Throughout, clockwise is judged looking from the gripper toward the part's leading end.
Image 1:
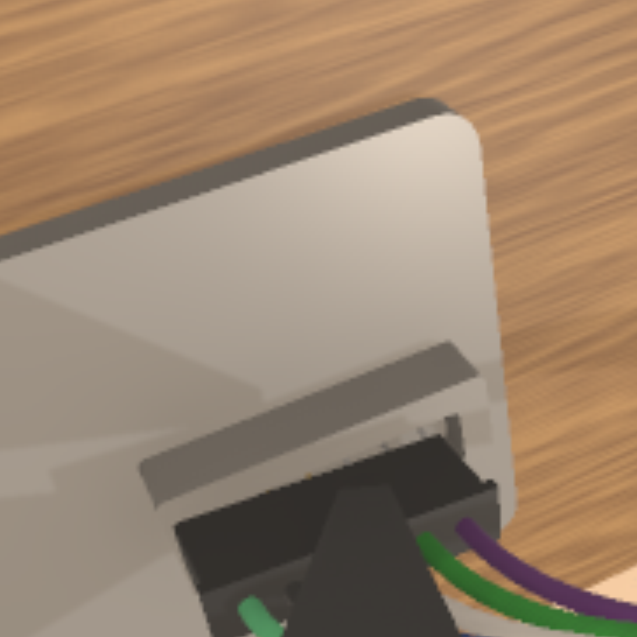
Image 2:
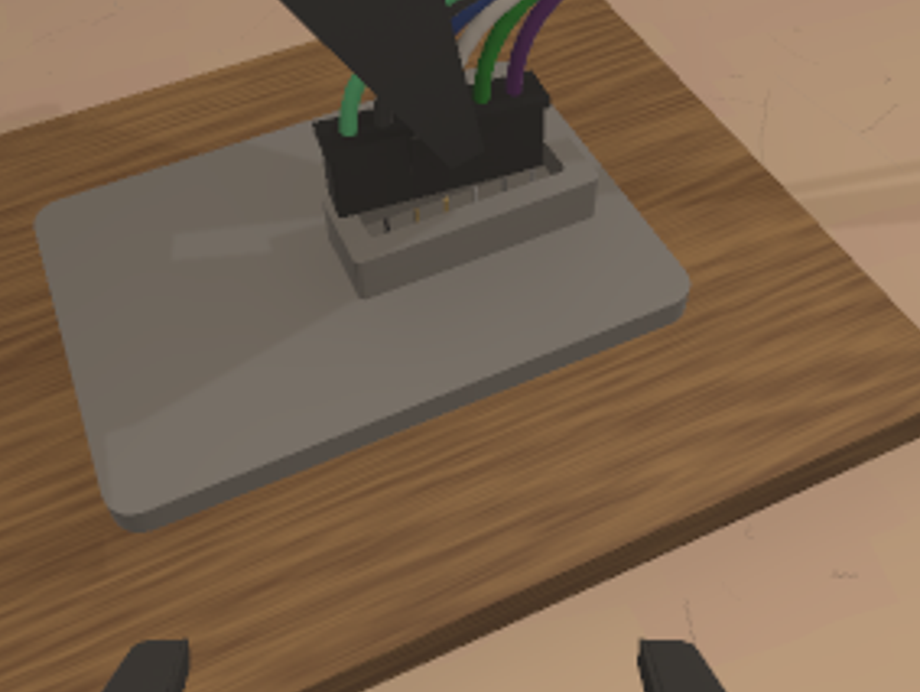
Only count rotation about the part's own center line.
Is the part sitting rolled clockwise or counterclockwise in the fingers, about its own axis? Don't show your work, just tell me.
counterclockwise
